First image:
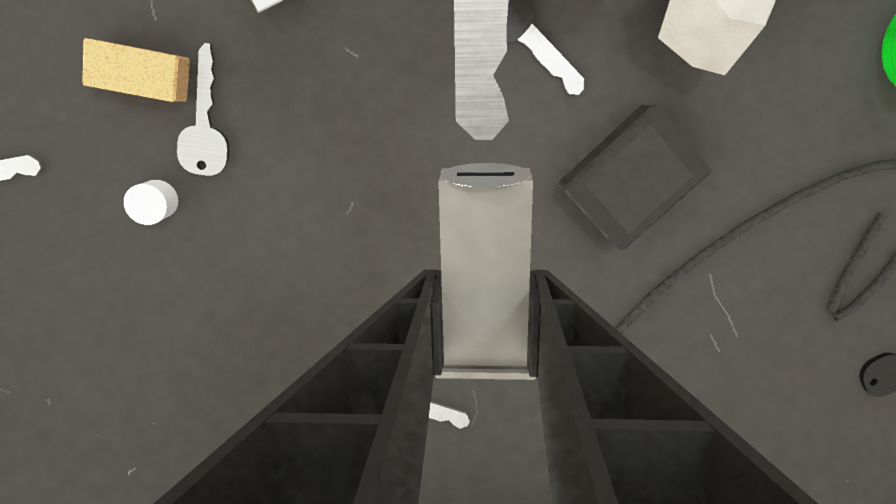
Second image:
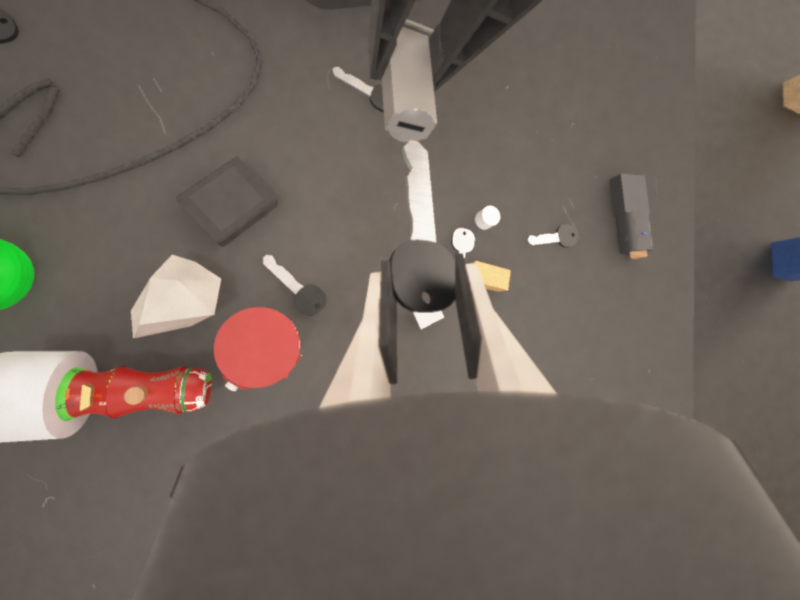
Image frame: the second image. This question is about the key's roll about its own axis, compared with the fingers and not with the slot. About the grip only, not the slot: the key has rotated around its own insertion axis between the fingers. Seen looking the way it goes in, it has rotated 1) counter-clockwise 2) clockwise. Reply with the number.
2
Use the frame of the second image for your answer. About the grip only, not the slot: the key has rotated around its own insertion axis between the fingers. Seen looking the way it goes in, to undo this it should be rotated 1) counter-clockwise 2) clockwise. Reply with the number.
1
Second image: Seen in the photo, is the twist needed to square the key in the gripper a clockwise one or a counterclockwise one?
It's a counterclockwise twist.
